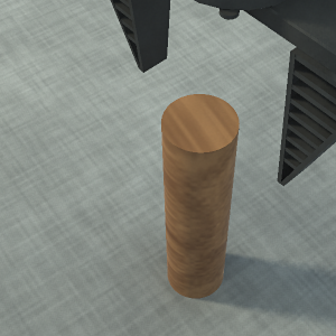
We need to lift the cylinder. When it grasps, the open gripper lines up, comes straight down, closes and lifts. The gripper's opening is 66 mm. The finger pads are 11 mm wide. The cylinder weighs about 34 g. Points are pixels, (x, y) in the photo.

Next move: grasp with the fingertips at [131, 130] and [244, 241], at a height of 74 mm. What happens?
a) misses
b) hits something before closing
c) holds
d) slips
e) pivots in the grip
c
